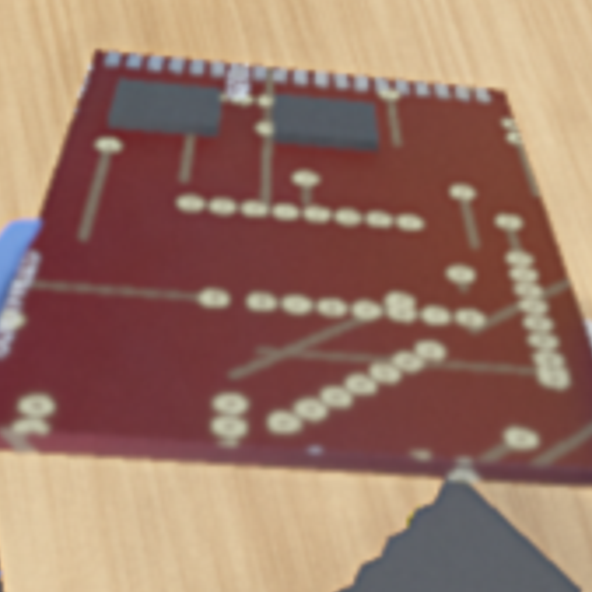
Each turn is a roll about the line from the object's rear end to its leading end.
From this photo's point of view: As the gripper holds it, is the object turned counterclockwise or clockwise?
Clockwise

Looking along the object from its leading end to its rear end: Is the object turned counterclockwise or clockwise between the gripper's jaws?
Counterclockwise

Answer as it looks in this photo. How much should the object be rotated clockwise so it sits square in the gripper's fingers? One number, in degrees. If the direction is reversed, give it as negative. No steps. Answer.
-6

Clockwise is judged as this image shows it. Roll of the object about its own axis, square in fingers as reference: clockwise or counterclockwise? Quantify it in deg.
6 degrees clockwise
